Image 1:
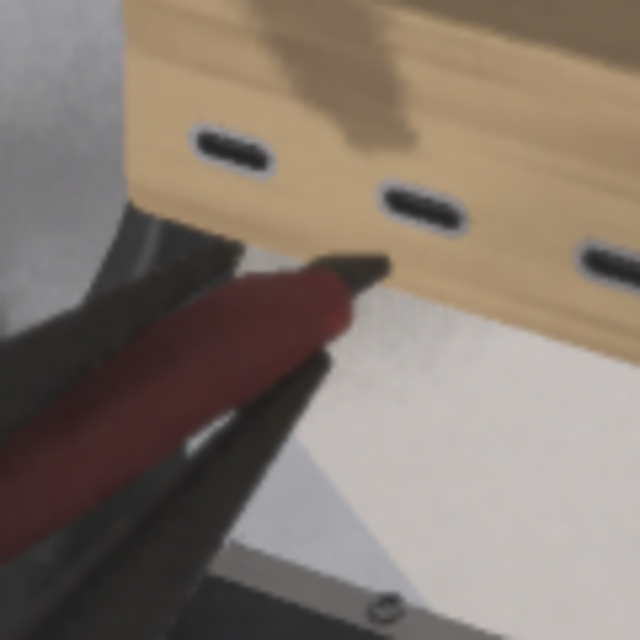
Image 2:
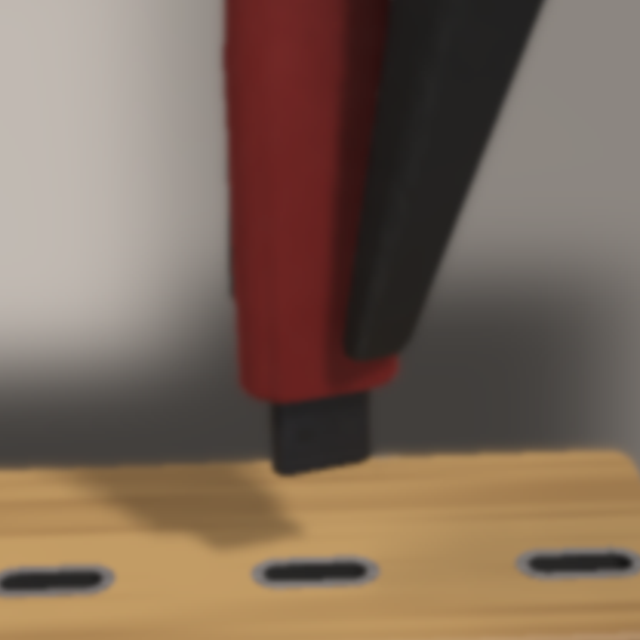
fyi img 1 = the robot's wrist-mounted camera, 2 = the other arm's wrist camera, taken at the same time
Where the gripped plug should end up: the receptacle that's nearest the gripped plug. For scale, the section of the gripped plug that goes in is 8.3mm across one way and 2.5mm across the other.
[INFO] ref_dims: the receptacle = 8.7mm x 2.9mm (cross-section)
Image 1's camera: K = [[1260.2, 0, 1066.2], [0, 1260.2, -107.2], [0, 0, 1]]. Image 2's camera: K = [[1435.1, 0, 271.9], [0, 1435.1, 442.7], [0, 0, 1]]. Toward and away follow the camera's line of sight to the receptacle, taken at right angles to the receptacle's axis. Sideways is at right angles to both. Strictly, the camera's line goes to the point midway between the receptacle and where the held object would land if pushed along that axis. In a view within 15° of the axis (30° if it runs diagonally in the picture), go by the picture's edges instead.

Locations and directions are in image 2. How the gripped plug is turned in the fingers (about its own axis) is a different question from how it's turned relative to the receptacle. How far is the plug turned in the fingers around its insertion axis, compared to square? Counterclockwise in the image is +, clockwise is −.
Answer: -26°
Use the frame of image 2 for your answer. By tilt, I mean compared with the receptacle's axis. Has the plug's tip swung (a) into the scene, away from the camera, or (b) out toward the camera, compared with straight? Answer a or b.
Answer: b
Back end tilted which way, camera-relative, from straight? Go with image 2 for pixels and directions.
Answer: Away from the camera.
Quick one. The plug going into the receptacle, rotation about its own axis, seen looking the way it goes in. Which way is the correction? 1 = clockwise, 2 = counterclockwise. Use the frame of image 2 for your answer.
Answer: 1
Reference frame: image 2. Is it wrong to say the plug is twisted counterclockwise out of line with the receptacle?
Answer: No
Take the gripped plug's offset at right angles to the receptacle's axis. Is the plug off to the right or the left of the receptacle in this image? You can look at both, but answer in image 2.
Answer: The right
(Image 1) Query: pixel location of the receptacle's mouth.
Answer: [422, 208]
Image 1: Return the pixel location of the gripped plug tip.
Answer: [355, 264]
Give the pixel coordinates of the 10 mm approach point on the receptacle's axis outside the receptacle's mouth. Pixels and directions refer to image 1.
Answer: [348, 260]
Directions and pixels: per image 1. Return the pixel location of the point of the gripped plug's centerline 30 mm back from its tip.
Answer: [36, 465]
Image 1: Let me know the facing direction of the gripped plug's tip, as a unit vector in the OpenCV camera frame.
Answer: [0.19, -0.18, 0.97]
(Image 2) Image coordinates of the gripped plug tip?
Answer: [321, 465]
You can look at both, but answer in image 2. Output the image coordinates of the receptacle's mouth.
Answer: [315, 572]
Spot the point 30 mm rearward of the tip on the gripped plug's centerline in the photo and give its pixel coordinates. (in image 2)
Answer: [310, 80]
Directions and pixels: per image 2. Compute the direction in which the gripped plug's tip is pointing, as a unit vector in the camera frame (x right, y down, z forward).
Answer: [0.04, 0.92, 0.38]
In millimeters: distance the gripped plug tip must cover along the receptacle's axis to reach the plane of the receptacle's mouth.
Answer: 10 mm
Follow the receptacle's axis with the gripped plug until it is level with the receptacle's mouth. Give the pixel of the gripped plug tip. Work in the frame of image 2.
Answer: [324, 573]
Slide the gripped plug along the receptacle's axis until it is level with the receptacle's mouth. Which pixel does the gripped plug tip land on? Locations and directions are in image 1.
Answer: [429, 212]
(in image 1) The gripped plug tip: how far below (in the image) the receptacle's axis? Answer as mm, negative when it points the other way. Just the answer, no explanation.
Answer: 1
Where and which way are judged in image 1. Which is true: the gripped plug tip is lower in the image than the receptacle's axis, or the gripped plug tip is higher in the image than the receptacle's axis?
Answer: lower
